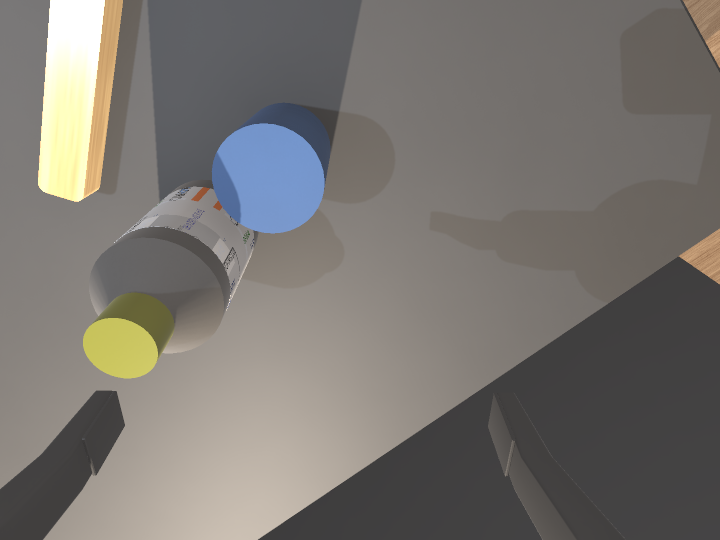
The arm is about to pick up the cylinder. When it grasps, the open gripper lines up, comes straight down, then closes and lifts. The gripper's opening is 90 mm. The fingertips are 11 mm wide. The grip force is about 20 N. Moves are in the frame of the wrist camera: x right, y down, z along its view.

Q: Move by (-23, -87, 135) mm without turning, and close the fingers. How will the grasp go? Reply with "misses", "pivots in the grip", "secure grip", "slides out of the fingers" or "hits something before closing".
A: secure grip
